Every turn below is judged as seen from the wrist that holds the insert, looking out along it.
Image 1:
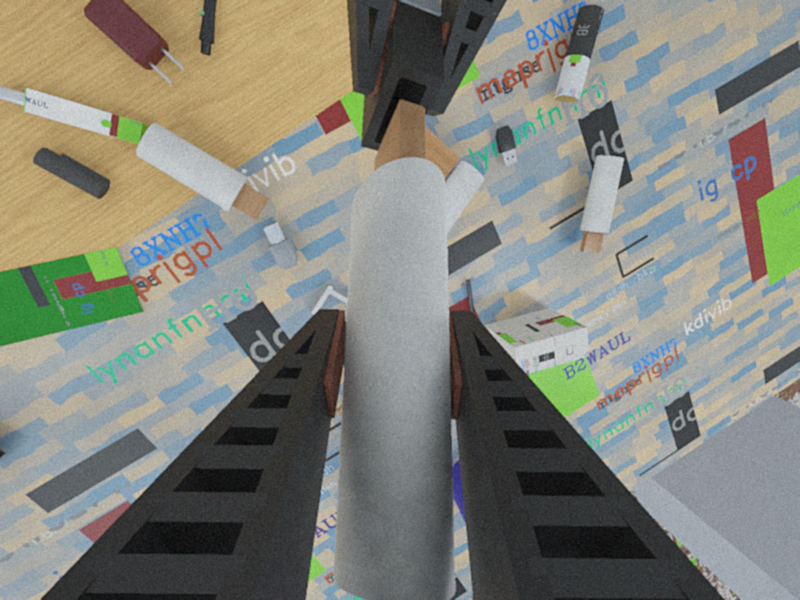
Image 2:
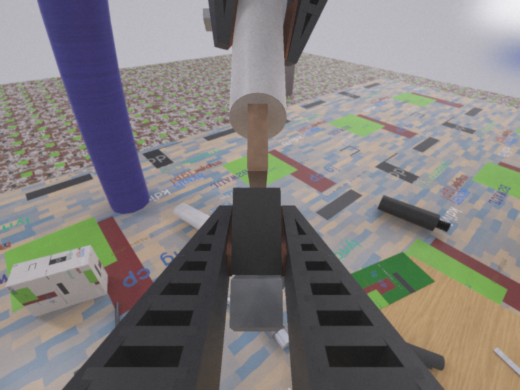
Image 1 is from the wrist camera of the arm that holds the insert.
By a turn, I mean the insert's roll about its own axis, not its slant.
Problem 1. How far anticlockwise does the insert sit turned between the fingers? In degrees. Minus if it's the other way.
-20
